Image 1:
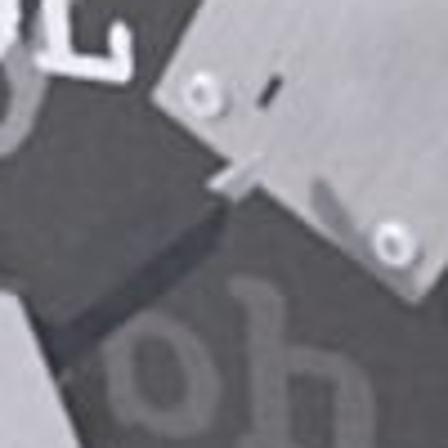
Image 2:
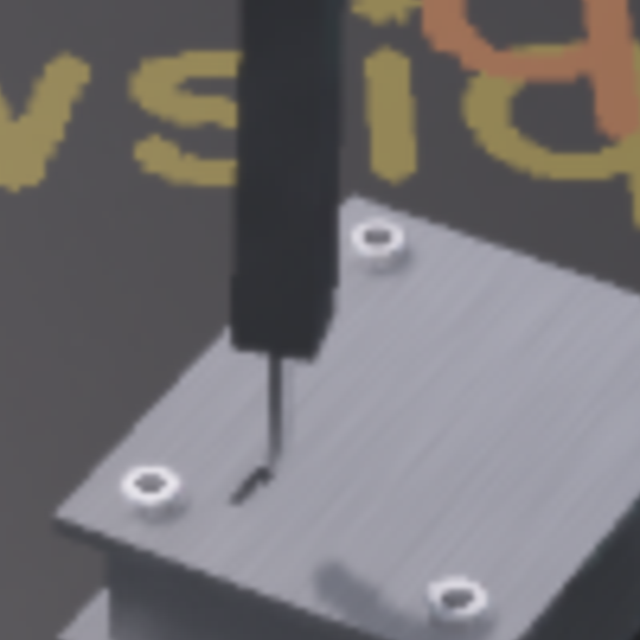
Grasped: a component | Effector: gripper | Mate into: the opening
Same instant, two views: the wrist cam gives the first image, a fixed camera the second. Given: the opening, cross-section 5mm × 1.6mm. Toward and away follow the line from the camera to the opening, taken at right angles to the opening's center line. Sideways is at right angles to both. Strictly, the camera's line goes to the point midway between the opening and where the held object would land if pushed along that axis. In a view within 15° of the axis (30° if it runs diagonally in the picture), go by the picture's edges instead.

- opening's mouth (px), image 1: [269, 91]
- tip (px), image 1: [255, 167]
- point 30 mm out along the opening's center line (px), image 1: [124, 195]
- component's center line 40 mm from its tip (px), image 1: [57, 318]
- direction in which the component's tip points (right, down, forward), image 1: [0.59, -0.41, 0.69]
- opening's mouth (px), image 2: [251, 486]
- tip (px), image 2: [280, 461]
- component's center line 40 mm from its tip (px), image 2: [291, 36]
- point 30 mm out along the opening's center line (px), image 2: [250, 181]
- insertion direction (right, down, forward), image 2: [0.01, 0.80, 0.61]
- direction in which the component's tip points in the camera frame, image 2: [-0.01, 0.81, 0.59]
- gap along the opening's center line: 7.3 mm
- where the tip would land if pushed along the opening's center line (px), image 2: [280, 533]
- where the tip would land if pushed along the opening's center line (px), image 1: [287, 142]

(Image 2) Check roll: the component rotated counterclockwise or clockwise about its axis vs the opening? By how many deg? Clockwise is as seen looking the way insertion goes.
Hard to tell from this view: probably between 3 degrees clockwise and 26 degrees counterclockwise. I'd look again from closer, or from another side.

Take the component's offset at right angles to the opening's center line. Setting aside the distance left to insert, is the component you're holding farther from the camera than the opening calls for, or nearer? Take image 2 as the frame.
Nearer

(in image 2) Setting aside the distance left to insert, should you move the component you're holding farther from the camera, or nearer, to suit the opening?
Farther

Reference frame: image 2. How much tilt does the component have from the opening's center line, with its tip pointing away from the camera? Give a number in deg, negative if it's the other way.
-1

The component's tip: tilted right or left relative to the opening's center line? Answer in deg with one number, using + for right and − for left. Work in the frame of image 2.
-1

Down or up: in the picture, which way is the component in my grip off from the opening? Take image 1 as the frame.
down
